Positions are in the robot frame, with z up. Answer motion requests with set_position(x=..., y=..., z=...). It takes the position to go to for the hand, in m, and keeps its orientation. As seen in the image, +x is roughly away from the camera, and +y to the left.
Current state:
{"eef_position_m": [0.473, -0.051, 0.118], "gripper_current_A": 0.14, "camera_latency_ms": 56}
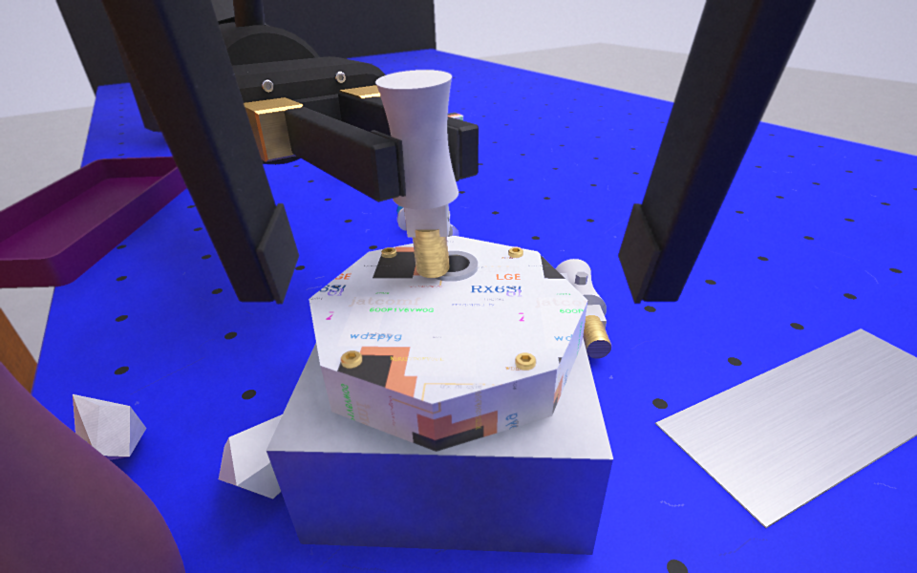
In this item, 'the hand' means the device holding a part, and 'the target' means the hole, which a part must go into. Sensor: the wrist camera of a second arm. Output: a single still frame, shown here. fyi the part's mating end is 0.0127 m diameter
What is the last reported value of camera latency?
56 ms
